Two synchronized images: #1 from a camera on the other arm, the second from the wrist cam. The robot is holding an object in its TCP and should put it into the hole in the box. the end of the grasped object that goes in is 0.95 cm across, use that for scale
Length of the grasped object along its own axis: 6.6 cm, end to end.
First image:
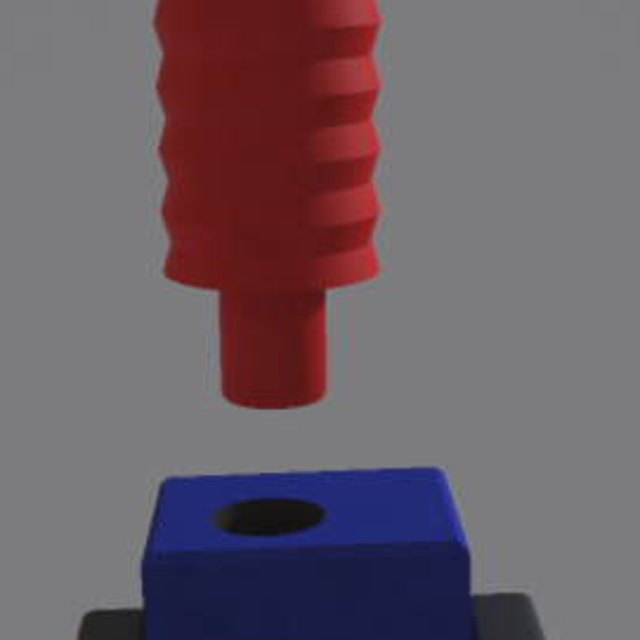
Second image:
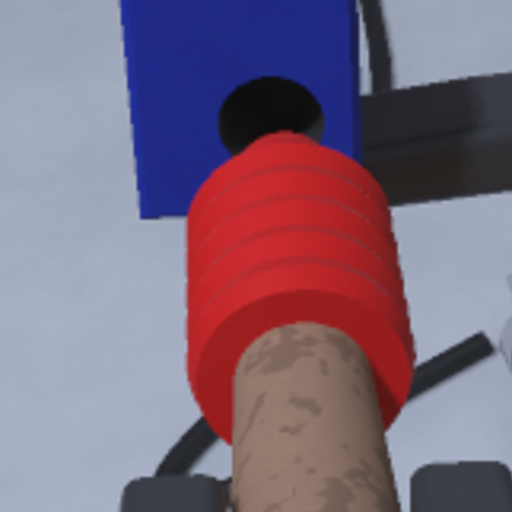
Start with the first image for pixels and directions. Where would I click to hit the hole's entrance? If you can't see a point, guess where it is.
[268, 516]
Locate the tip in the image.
[274, 394]
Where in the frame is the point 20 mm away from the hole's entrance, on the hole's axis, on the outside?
[258, 304]
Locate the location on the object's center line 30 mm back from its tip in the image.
[267, 51]
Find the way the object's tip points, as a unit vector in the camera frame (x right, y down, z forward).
[0.00, 0.95, 0.32]
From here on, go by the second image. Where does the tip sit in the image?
[283, 174]
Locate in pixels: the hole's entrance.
[270, 123]
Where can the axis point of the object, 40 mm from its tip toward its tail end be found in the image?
[306, 416]
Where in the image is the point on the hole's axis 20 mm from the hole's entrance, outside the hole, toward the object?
[273, 228]
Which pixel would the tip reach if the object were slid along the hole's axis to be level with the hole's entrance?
[282, 114]
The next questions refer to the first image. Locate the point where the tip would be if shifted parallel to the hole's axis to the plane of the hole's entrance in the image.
[279, 520]
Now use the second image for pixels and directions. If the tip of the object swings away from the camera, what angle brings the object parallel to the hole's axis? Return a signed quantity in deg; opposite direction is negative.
-1
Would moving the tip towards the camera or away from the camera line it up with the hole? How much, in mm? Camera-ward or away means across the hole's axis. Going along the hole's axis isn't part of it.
away, 1.1 mm
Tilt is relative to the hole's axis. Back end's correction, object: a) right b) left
b
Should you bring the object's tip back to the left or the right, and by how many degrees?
The right, 2°
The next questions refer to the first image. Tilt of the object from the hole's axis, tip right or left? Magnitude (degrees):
left, 1 degree
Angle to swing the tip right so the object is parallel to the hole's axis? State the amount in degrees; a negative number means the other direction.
1
